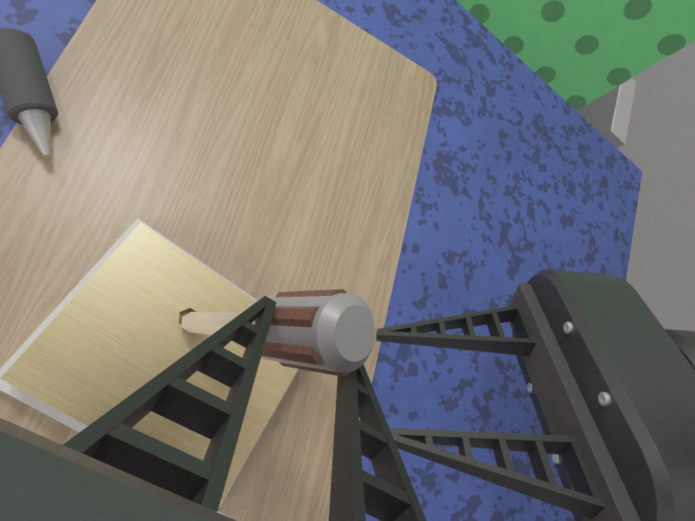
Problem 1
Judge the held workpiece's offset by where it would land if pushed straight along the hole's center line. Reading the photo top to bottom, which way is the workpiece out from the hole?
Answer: Toward the bottom

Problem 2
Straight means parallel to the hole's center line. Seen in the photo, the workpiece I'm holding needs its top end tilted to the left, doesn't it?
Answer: Yes

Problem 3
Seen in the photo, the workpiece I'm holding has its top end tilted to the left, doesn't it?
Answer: No

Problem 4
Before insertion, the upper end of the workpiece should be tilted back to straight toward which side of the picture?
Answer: Left

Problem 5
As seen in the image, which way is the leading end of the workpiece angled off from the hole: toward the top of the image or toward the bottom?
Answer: top

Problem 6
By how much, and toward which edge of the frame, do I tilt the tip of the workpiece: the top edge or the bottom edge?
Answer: 6.4° toward the bottom edge

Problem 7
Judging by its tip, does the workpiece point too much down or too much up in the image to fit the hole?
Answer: up
